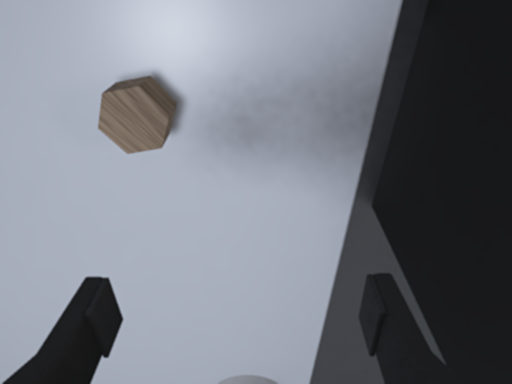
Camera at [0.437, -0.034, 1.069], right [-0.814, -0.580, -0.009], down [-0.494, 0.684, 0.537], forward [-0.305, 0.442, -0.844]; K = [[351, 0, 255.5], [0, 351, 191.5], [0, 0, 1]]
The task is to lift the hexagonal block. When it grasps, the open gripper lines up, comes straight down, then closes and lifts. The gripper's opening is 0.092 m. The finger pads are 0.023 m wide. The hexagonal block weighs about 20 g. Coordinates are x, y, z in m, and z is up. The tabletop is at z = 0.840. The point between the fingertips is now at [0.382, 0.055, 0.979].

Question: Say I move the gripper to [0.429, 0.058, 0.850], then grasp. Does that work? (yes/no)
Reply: no

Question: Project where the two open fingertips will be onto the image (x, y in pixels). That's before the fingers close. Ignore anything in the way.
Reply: [116, 115] and [258, 112]

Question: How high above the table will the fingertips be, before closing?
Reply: 0.010 m
